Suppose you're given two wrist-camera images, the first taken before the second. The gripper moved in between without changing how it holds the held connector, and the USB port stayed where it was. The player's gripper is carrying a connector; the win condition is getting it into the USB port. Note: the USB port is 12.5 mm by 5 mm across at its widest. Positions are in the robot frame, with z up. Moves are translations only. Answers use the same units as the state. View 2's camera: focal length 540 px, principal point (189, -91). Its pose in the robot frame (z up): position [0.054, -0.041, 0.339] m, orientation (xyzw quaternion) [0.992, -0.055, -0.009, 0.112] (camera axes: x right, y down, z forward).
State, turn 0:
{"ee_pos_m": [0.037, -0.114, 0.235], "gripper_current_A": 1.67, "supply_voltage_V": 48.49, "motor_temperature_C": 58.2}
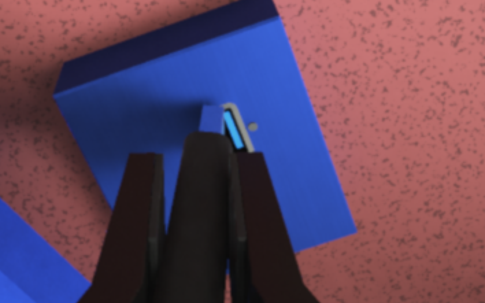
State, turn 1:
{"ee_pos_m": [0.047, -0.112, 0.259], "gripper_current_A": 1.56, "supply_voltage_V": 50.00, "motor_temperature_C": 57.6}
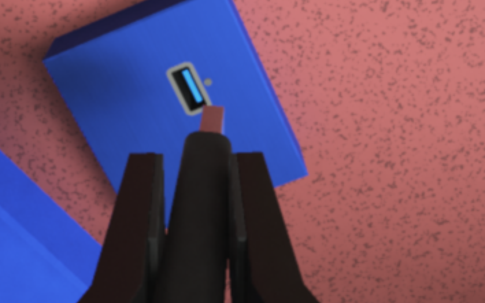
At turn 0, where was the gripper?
[0.037, -0.114, 0.235]
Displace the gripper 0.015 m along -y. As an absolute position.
[0.047, -0.127, 0.259]
